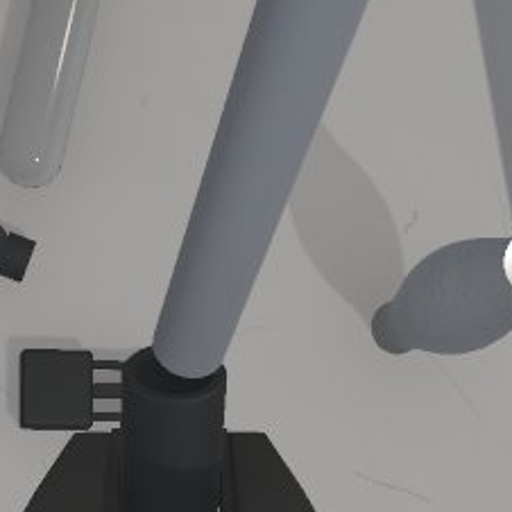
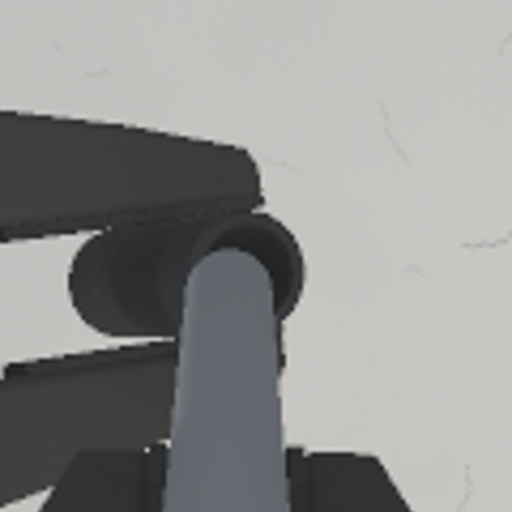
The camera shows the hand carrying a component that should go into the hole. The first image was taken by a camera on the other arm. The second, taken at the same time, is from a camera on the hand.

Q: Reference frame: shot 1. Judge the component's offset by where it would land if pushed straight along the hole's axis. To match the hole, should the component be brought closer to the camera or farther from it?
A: Farther

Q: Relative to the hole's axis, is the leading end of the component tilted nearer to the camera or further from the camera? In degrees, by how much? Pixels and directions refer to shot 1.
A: further, 23 degrees

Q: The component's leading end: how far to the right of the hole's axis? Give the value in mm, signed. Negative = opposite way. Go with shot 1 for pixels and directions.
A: 1.6

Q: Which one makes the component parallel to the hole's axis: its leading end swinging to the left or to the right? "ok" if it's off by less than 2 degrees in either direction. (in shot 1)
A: right

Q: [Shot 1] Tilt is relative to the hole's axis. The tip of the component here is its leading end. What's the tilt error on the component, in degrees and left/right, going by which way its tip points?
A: 10° left
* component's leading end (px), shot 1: (188, 346)
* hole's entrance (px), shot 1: (174, 370)
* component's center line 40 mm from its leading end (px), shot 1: (279, 91)
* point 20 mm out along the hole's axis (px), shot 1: (180, 219)
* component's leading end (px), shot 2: (229, 292)
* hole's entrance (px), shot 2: (248, 272)
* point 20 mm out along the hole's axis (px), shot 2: (328, 266)
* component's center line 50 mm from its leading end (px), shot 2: (227, 411)
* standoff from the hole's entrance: 6.8 mm
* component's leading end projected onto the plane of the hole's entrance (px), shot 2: (204, 293)
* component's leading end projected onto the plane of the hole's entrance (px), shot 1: (186, 395)
